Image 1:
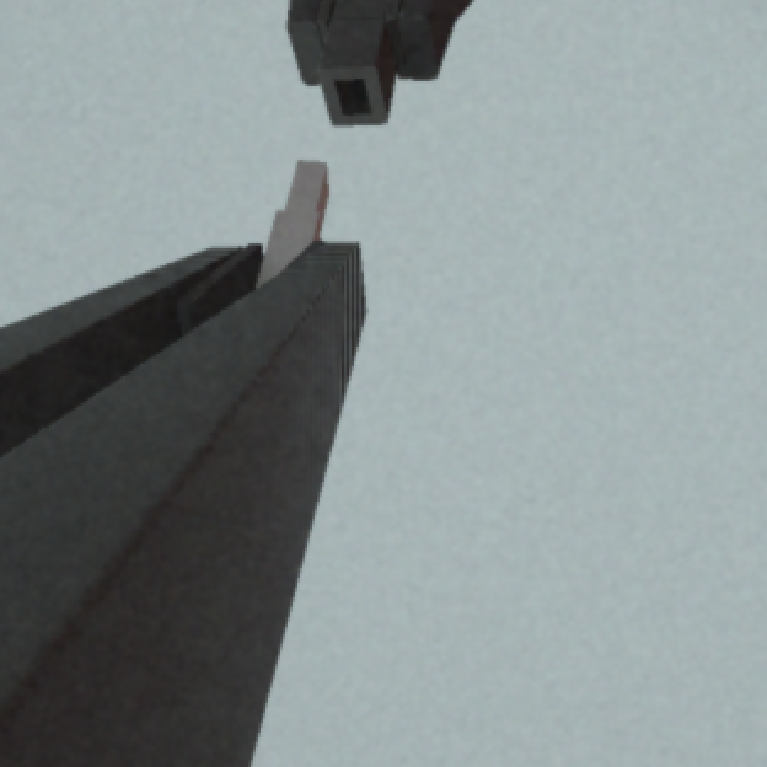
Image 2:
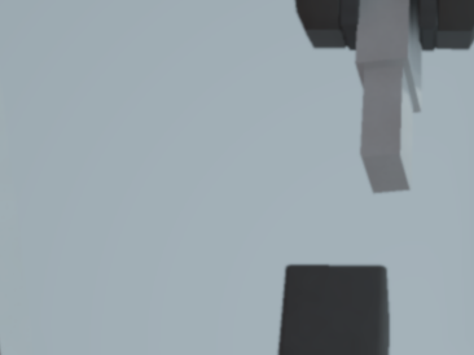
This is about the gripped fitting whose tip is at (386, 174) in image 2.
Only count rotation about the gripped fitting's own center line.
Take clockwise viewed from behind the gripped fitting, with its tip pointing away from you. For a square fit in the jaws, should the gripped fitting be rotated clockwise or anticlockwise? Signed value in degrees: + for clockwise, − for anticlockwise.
-9
